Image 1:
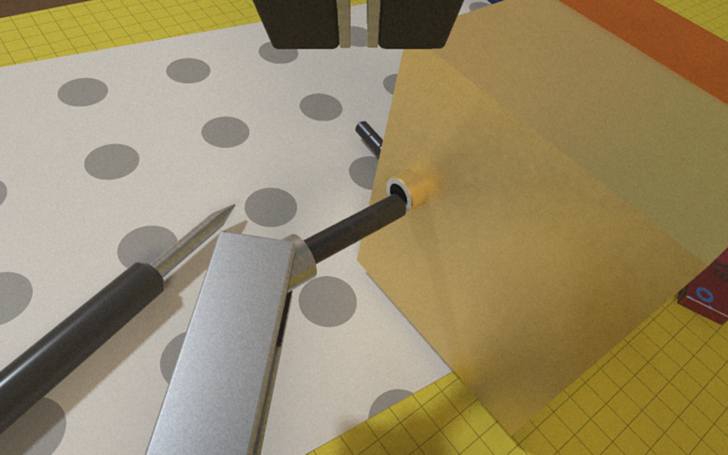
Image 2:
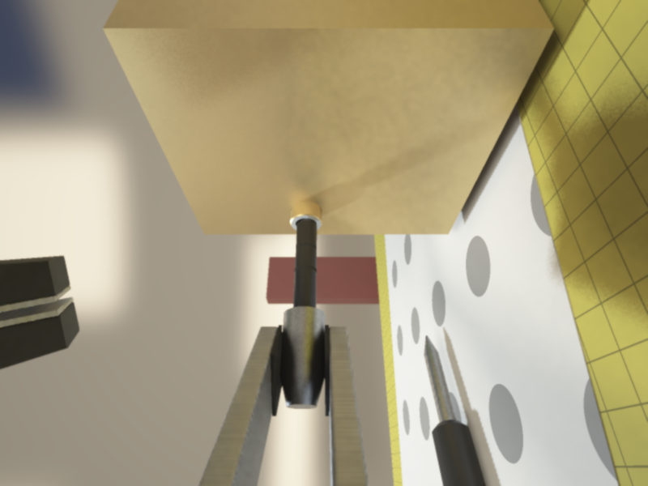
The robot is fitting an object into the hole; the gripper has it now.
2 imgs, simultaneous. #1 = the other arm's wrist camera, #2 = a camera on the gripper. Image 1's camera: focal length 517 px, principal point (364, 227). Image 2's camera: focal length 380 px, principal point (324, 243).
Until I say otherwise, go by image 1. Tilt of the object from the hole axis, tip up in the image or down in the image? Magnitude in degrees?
0.0°
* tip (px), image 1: (400, 203)
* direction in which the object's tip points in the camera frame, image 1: [0.78, -0.42, 0.47]
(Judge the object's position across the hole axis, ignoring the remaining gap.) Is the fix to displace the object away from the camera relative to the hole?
Yes
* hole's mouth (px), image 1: (398, 195)
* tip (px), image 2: (306, 223)
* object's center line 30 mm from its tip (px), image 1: (302, 256)
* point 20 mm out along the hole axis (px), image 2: (304, 280)
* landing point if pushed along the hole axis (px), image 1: (403, 202)
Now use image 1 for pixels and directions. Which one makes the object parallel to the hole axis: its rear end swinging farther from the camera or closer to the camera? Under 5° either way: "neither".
neither
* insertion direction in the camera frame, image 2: [0.00, -0.85, 0.52]
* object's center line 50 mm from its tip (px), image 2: (302, 392)
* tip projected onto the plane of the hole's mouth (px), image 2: (307, 220)
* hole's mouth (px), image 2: (306, 224)
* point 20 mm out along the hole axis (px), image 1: (336, 228)
